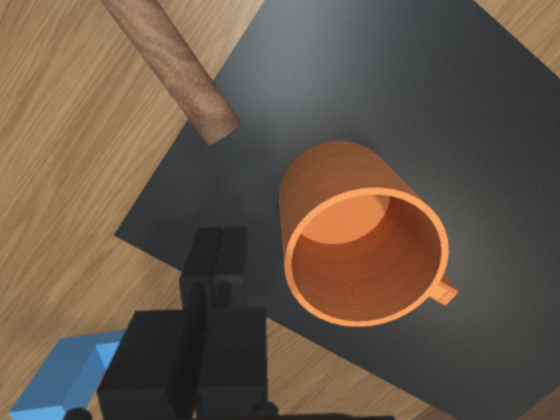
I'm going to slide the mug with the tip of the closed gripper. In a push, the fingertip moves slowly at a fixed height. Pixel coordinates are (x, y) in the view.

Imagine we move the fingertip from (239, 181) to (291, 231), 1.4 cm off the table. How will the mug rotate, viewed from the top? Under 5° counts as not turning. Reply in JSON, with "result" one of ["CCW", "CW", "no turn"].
{"result": "CCW"}
